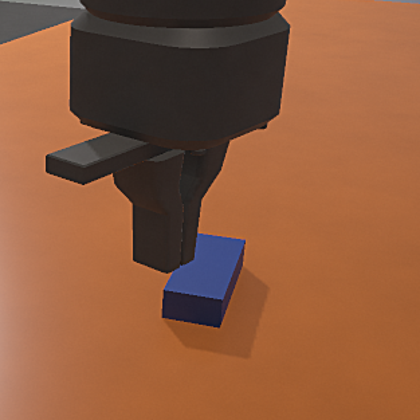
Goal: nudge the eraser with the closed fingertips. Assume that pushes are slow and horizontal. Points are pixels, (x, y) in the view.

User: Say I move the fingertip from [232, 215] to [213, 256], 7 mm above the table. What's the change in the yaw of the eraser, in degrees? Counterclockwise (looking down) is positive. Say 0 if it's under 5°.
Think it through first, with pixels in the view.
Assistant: In the view, it goes mostly down.
The center of mass is at [205, 276].
The push's line passes through the center of mass.
Pushing down, through the center of mass, slides it with almost no turn.
Answer: 0
